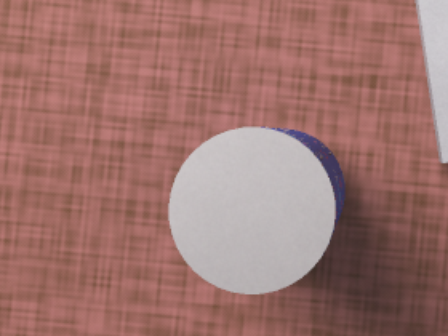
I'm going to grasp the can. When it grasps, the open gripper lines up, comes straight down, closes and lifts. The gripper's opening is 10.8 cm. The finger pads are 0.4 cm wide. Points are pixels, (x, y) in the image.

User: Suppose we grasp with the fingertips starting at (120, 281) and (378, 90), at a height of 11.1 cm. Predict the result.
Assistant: It's held firmly, and lifts cleanly.
